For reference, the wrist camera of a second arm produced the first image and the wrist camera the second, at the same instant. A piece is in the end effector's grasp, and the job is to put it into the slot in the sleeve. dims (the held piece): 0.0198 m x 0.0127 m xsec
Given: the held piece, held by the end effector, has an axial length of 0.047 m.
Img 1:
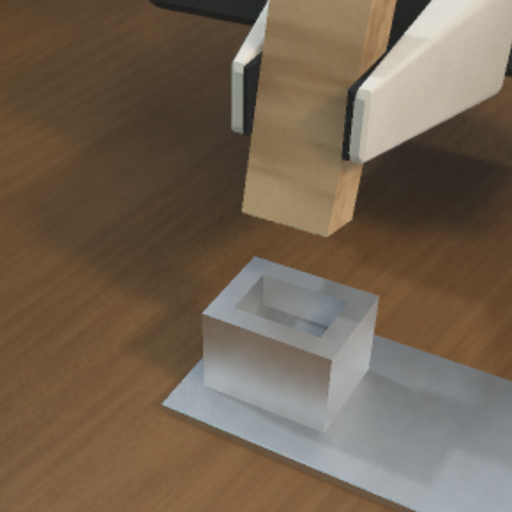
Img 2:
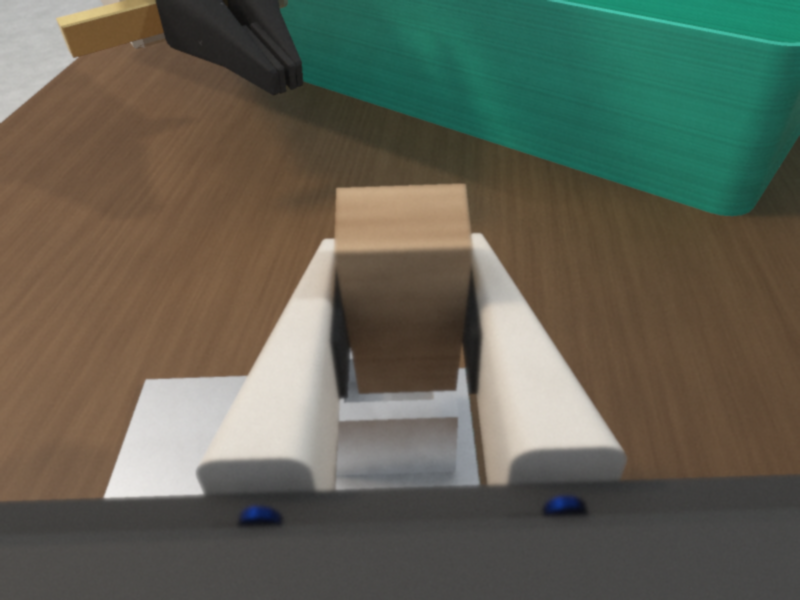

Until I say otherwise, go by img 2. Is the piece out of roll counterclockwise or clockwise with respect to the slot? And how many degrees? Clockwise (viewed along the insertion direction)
0°
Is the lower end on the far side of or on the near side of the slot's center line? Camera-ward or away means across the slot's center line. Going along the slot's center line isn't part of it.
near side
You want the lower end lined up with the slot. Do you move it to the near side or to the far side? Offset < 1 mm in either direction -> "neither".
far side
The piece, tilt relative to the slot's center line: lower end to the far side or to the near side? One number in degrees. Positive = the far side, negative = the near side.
14
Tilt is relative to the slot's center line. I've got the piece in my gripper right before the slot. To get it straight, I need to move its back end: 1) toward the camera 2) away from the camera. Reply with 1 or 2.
2
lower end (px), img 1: (296, 217)
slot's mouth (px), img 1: (290, 304)
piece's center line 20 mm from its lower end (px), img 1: (312, 121)
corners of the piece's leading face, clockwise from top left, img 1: (241, 213), (268, 197), (351, 221), (327, 238)
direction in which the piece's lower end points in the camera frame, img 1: [-0.07, 0.82, 0.57]
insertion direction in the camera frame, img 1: [0.06, 0.69, 0.72]
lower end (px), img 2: (406, 365)
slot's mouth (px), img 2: (388, 378)
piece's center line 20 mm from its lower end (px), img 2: (405, 314)
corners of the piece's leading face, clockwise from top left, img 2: (359, 340), (451, 337), (456, 391), (358, 394)
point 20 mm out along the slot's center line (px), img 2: (384, 317)
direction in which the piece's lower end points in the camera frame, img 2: [0.02, 0.55, 0.83]
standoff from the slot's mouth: 15.2 mm
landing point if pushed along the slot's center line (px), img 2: (408, 410)
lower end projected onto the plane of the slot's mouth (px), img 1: (293, 275)
